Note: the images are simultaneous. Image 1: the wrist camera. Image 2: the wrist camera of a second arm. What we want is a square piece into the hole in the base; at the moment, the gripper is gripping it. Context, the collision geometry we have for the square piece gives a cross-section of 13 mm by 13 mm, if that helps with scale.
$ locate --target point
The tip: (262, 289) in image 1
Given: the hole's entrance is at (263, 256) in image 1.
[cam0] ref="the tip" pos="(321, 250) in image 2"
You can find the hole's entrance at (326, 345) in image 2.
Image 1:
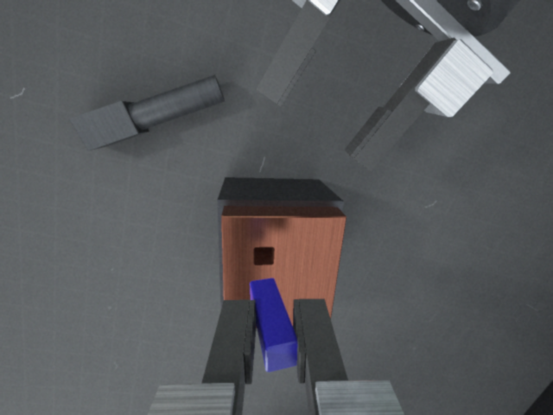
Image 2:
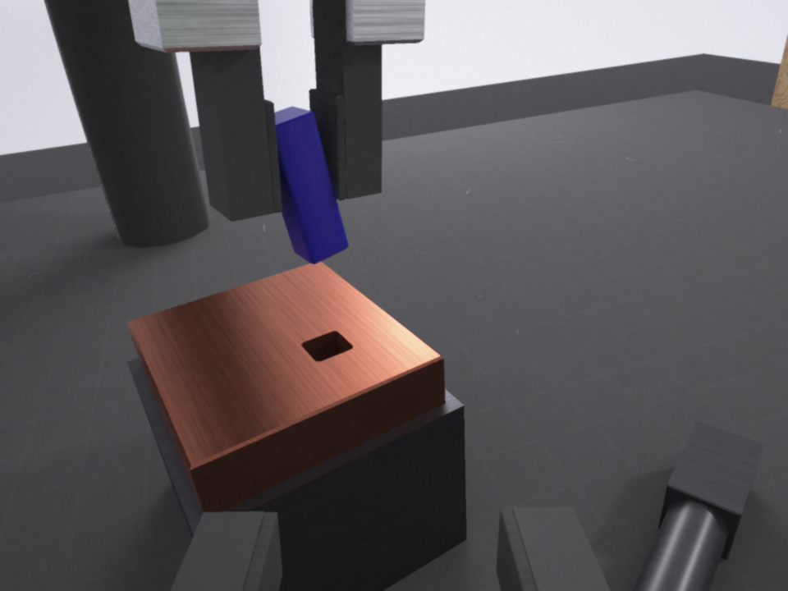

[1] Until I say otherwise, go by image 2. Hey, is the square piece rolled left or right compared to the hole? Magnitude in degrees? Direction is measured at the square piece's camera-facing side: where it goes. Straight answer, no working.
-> 3° right
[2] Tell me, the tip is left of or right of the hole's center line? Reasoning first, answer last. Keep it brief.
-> Tip at (321, 250), hole at (326, 345)
Gap along the axis ≈ 33.2 mm
Pushed straight in, it lands at (335, 343)
Its miss has a component of 8.8 px right
Scale that way ≈ 3.12 px/mm
Offset = 8.8 / 3.12 = 2.8 mm
Answer: Right
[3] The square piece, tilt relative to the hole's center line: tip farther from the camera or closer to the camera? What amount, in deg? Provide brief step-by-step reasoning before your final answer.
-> Tip at (321, 250)
30 mm back along its center line: (293, 153)
If it were straight, that would be at (306, 150)
The difference has a component of 1.2 px closer to the camera
At about 0.98 px/mm, that's 1.2 / 0.98 = 1.2 mm
Its rear end leans asin(1.2 / 30) = 2° that way, so its tip points farther from the camera
Answer: 2° farther
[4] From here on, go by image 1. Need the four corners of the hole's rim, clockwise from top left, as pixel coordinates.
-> (253, 247), (274, 246), (273, 264), (253, 265)
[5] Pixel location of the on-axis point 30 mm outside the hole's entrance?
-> (267, 285)
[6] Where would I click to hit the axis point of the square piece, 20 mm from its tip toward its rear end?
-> (270, 317)
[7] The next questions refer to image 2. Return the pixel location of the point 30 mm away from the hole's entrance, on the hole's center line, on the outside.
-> (313, 262)
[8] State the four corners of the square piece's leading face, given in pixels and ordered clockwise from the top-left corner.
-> (295, 252), (328, 236), (348, 247), (313, 265)
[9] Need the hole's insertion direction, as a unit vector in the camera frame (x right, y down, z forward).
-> [0.07, 0.87, 0.49]
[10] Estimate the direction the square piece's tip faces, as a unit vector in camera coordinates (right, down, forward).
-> [0.19, 0.82, 0.53]
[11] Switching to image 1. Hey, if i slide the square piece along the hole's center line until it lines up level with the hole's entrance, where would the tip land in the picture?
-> (259, 255)
